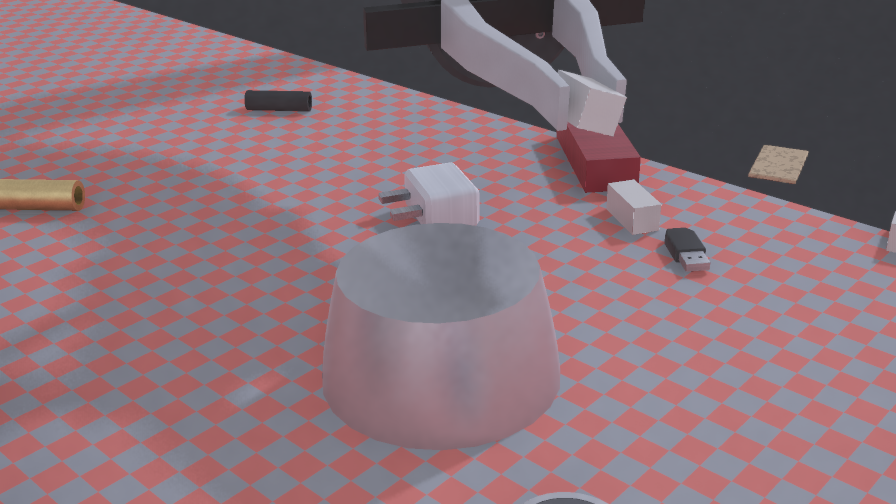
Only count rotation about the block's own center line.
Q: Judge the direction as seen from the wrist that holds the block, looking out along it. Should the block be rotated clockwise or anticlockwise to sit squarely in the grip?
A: Clockwise

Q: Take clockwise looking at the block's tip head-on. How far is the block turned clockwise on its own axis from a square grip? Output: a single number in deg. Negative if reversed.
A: +19.6

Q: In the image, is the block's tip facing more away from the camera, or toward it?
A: Toward
